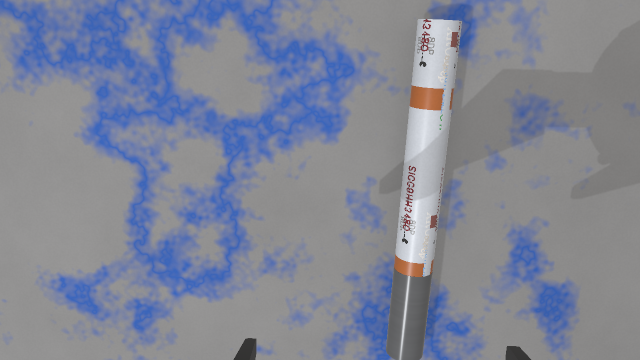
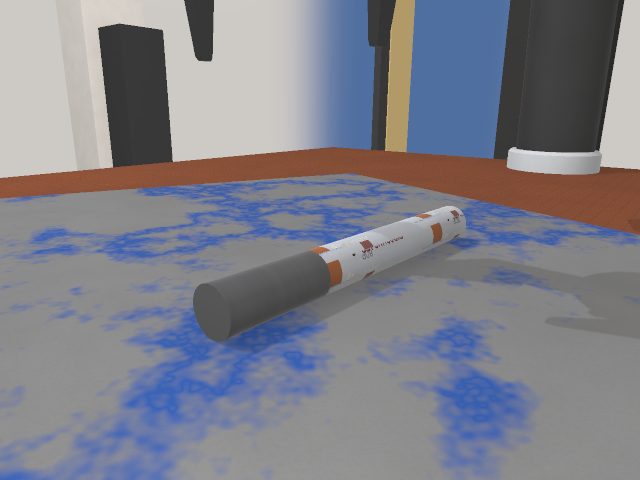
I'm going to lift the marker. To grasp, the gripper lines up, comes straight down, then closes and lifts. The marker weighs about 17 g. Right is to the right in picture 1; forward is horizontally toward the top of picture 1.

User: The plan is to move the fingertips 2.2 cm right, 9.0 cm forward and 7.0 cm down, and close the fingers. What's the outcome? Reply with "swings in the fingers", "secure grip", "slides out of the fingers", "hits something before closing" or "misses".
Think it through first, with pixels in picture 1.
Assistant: Open fingertips: (332, 28) and (529, 32)
Their height above the table: 0.7 cm
Way in: clear.
The fingers overlap it by 0.9 cm from their tips.
Width at the pads: 1.5 cm
Once gripped, the pads press on it head-on.
Weight: about 17 g
Center of mass: (420, 201), 6.7 cm horizontally from the middle of where it's gripped
The pads can hold that.
Answer: secure grip
